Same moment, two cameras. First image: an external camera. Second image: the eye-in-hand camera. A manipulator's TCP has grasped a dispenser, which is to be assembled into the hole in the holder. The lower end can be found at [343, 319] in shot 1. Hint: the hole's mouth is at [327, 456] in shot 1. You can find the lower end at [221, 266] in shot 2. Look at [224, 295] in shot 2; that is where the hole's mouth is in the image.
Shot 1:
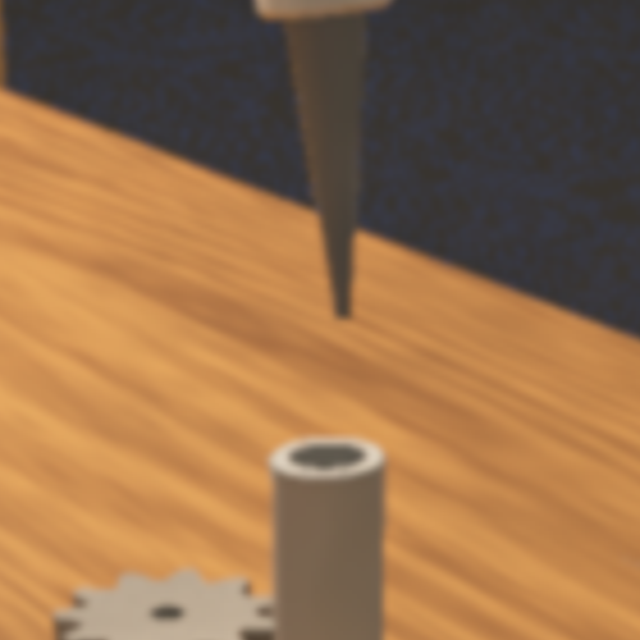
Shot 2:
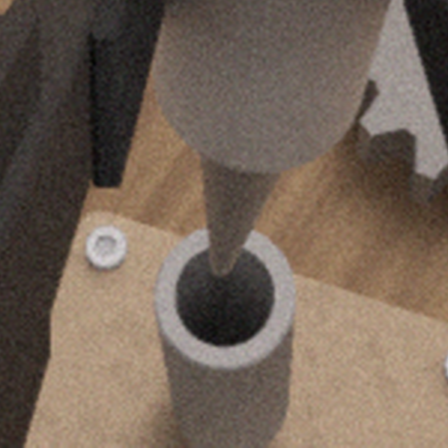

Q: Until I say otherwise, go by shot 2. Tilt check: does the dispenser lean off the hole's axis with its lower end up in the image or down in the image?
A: down

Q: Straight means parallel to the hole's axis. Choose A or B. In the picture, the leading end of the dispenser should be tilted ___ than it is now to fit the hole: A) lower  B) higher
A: B

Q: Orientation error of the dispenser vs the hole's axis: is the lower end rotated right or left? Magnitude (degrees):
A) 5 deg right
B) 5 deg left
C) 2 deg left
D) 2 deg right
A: B

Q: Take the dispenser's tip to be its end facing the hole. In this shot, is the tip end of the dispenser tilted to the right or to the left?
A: It's tilted to the left.

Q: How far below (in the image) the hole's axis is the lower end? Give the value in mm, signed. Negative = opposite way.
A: 3
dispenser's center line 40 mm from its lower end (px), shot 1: [326, 33]
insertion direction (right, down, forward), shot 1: [0.07, 0.89, 0.45]
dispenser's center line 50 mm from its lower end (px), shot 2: [264, 39]
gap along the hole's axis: 21 mm
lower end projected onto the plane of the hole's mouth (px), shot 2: [224, 318]
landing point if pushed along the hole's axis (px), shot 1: [343, 458]
